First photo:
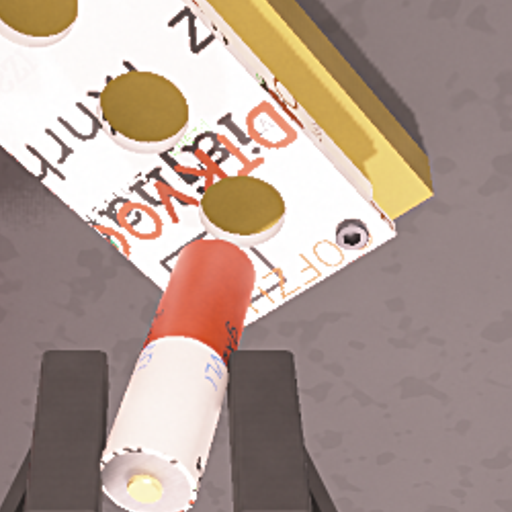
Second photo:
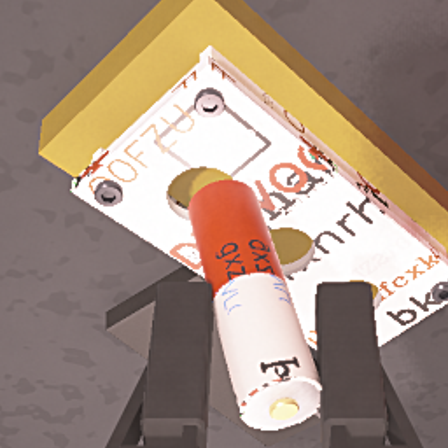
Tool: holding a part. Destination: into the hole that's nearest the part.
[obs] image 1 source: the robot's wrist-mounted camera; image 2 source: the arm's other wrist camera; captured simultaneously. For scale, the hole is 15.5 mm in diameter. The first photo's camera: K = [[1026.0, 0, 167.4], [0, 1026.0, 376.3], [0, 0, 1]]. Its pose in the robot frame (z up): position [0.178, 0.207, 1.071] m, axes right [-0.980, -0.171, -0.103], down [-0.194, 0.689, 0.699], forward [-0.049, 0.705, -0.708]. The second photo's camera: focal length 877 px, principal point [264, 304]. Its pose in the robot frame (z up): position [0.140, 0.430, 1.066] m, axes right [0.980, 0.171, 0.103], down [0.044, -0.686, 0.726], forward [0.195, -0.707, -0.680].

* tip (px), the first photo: [216, 271]
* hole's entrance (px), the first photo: [242, 212]
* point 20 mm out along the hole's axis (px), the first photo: [236, 284]
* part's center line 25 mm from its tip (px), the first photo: [184, 366]
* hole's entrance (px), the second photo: [202, 195]
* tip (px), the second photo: [222, 206]
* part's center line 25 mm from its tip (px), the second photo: [249, 295]
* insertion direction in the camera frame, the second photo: [-0.10, -0.73, 0.68]
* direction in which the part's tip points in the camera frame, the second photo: [-0.23, -0.73, 0.65]
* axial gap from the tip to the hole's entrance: 10.2 mm
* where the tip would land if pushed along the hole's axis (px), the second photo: [219, 174]
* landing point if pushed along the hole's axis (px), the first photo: [220, 235]
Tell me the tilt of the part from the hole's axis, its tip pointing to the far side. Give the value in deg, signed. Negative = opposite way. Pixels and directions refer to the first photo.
+1.1
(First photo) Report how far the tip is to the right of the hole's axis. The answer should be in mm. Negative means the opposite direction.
-3.5
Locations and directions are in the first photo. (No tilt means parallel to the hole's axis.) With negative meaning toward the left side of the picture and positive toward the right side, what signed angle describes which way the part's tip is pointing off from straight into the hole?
+7.3°
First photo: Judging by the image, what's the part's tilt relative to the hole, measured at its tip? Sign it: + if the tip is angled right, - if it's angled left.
7.3°
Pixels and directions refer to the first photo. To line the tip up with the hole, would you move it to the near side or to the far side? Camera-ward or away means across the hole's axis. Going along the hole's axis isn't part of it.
near side
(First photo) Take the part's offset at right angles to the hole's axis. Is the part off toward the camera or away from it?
away
